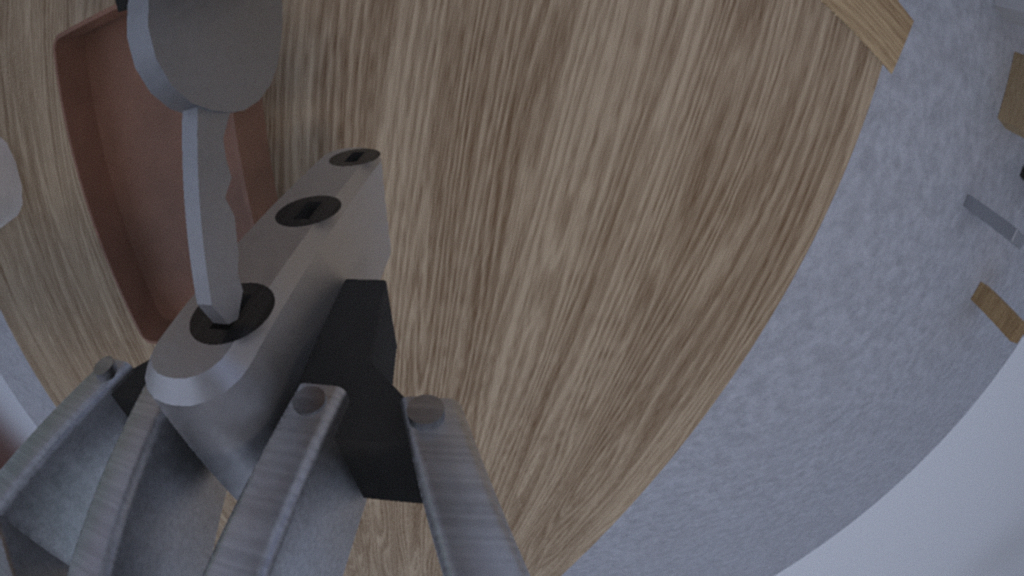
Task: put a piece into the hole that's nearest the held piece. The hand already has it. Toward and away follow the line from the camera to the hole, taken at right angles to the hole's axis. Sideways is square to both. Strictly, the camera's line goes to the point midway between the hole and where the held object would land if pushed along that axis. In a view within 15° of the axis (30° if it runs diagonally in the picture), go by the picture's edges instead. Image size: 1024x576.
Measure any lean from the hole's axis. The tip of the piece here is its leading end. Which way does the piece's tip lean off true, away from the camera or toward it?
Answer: Toward
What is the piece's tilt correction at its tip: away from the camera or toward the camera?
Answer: The tip needs 17° away from the camera.
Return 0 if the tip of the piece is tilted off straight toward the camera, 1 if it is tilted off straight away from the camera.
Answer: 0
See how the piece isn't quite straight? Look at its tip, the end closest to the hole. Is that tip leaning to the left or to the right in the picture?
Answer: Left
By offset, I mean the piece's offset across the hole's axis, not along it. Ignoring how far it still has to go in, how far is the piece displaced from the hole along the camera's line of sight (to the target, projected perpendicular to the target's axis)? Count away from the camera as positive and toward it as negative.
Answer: -3.2 mm
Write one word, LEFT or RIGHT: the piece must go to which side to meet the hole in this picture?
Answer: RIGHT
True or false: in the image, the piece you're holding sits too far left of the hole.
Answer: True
